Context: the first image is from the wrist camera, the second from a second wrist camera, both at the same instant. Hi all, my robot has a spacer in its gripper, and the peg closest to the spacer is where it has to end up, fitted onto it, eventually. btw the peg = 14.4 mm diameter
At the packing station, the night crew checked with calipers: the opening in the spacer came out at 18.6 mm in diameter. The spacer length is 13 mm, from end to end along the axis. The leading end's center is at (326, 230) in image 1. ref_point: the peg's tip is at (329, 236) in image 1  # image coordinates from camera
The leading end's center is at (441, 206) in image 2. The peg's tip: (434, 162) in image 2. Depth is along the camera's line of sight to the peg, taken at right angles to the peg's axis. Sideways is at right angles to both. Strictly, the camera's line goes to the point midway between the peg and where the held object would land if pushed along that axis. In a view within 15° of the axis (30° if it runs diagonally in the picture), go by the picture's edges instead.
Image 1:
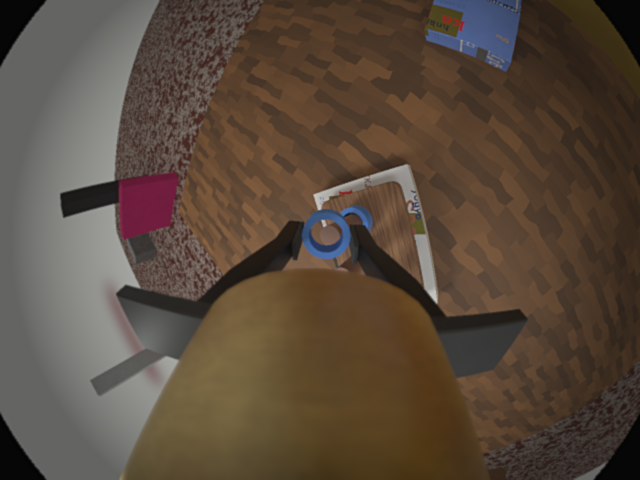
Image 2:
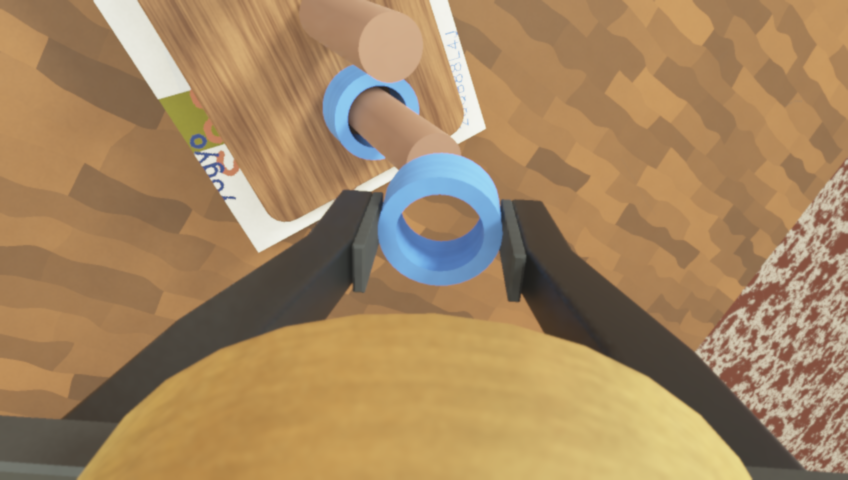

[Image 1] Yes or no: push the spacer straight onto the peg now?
No. Tilt the spacer's back end 13° up in the image and 24° farther from the camera, pivoting on its leading end. Move the spacer 4 mm down in the image and 6 mm farther from the camera. Then push it straight on.
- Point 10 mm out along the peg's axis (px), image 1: (322, 240)
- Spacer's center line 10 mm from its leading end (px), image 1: (326, 235)
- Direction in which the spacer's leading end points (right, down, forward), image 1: [0.04, -0.29, 0.95]
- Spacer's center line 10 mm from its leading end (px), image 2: (440, 227)
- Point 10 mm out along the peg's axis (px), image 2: (452, 177)
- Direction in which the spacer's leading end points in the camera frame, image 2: [0.05, -0.50, 0.86]
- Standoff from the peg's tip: 10 mm
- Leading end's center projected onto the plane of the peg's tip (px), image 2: (424, 190)
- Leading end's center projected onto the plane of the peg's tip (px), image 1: (333, 226)
